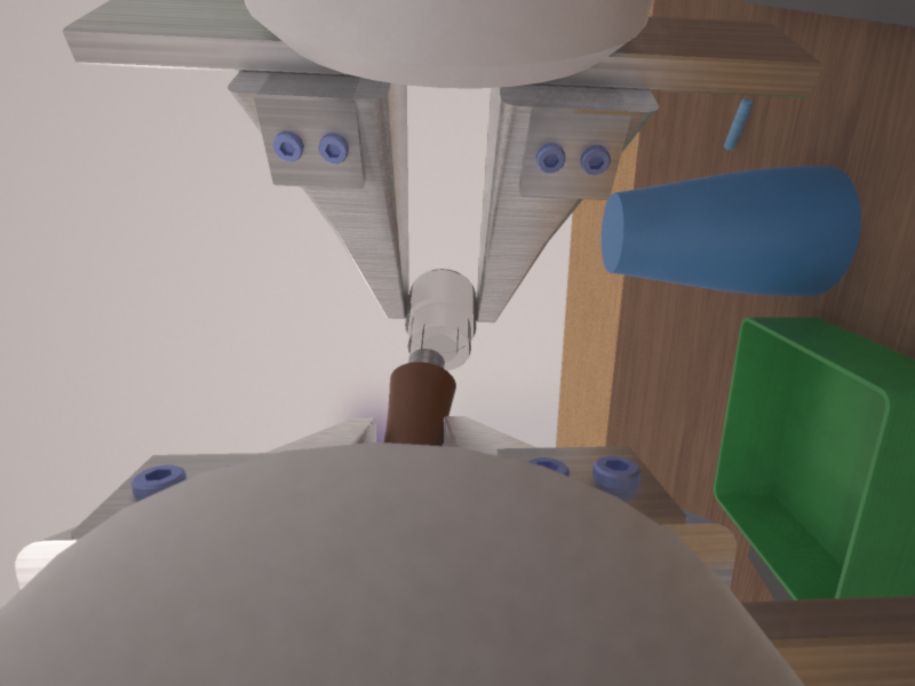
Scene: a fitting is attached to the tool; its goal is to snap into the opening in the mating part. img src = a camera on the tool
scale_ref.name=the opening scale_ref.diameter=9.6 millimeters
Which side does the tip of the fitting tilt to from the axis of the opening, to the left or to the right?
Right
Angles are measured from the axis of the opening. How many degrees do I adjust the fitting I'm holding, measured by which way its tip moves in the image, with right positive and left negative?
-3°
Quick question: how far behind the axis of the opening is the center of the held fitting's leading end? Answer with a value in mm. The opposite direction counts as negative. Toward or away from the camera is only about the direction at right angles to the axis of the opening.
-1.6
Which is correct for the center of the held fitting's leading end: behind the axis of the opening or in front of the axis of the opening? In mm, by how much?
In front, 1.6 mm
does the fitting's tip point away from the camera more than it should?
no
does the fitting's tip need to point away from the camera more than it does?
yes
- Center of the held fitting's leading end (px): (426, 360)
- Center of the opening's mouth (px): (439, 349)
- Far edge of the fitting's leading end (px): (426, 371)
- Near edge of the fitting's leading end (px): (427, 348)
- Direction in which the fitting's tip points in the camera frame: [0.08, -0.72, 0.69]
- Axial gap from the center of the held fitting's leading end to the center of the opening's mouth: 6.3 mm
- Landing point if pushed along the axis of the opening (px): (428, 343)
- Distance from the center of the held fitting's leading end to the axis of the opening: 3.3 mm
